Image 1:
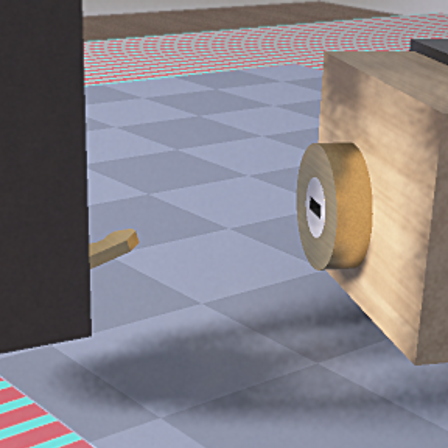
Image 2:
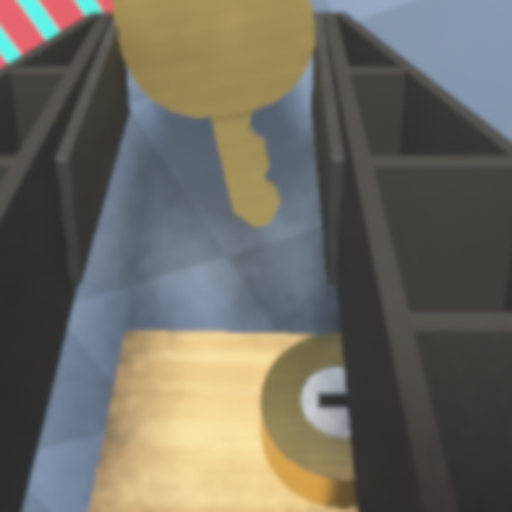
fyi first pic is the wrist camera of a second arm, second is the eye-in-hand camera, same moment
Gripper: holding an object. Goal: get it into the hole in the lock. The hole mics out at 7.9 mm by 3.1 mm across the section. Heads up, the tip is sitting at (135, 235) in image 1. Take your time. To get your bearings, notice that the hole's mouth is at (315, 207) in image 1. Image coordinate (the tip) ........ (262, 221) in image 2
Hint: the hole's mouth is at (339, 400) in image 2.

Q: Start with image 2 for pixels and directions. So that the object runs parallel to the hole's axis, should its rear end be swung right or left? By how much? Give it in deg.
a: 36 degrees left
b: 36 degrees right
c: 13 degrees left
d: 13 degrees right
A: d

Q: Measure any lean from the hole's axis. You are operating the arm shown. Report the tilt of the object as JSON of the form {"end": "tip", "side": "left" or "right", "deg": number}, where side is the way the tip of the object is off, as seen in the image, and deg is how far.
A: {"end": "tip", "side": "right", "deg": 13}

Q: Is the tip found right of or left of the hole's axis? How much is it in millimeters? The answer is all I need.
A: 13 mm left

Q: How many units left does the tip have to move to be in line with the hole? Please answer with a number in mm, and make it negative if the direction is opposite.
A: -13

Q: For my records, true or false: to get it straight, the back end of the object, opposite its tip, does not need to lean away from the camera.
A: True
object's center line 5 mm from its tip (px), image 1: (113, 245)
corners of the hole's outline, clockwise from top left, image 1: (310, 195), (321, 206), (320, 219), (309, 208)
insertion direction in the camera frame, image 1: [0.96, -0.09, 0.28]
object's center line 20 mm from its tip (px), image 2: (233, 97)
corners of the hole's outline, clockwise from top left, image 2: (317, 392), (361, 393), (362, 409), (317, 408)
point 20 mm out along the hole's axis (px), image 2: (344, 323)
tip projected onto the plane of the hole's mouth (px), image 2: (263, 400)
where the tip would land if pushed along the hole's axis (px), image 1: (335, 224)

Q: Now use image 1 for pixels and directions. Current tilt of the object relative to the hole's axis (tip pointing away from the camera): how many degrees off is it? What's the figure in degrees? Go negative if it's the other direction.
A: 7

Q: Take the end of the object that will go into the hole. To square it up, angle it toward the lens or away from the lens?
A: Toward the lens
